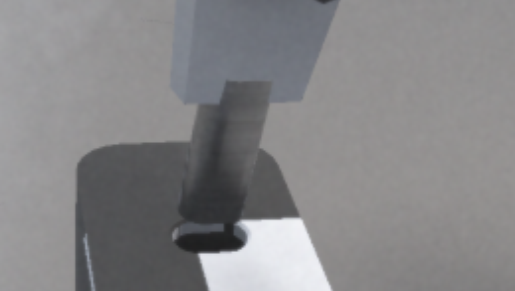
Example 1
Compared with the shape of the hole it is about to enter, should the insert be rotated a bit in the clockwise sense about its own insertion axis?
Yes

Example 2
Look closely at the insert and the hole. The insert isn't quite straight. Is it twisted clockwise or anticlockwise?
anticlockwise

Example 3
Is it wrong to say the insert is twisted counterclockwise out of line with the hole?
No

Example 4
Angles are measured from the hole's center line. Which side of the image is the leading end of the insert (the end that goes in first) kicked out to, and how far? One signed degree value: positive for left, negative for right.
5.4°

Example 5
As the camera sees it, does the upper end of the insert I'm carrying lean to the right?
Yes

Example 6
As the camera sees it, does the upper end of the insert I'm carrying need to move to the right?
No

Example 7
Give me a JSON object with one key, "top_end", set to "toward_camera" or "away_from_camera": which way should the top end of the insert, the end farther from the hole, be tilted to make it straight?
{"top_end": "toward_camera"}

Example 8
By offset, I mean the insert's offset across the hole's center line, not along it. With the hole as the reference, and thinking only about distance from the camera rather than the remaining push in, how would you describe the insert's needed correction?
Further from the camera
